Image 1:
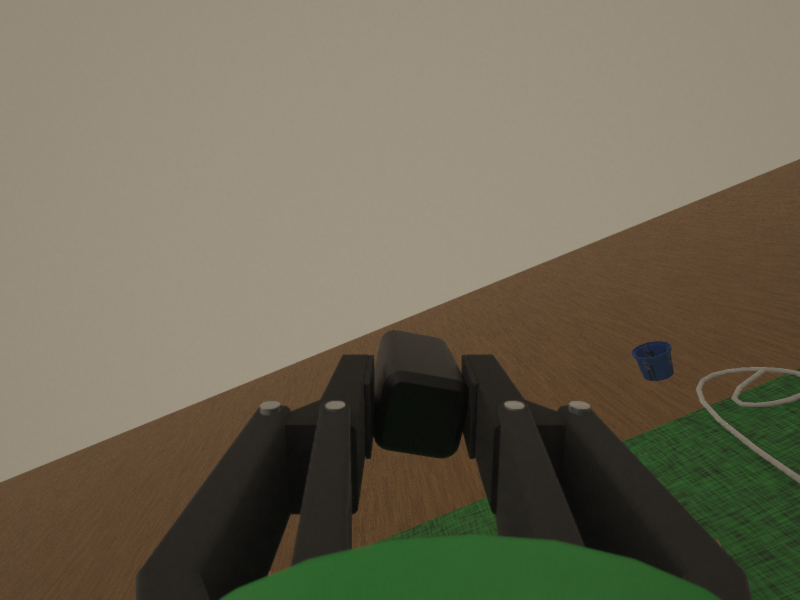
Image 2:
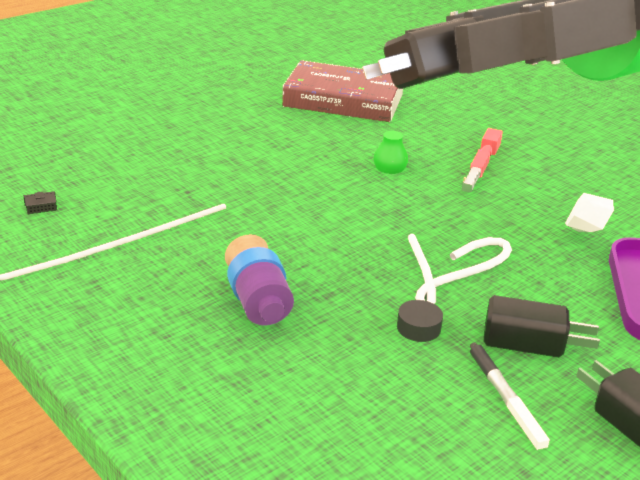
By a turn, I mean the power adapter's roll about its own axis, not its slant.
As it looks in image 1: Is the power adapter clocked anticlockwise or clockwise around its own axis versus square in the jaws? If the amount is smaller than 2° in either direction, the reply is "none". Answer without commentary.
Clockwise

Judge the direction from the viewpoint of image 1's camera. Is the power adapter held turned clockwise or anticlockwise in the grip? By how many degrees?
11° clockwise

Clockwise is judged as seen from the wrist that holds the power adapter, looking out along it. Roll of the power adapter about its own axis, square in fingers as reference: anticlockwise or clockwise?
Clockwise
